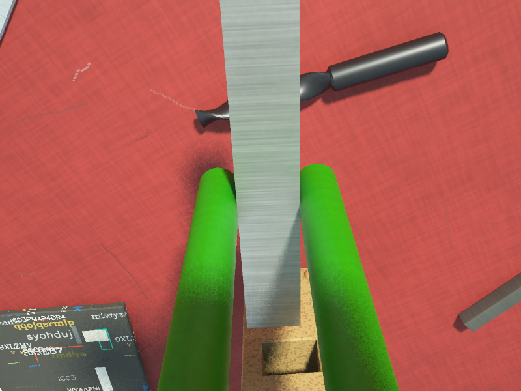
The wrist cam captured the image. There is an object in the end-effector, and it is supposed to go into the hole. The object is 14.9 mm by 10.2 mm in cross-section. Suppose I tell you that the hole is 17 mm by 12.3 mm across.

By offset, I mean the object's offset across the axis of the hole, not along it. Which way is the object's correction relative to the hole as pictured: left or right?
Right
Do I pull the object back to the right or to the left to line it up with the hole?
right
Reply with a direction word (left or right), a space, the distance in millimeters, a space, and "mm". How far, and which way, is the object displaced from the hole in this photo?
left 3.5 mm
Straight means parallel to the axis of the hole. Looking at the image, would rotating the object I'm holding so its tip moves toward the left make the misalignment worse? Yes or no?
Yes
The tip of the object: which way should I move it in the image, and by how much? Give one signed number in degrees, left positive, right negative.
-3°
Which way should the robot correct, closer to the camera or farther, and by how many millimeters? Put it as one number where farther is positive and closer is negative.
-2.7 mm
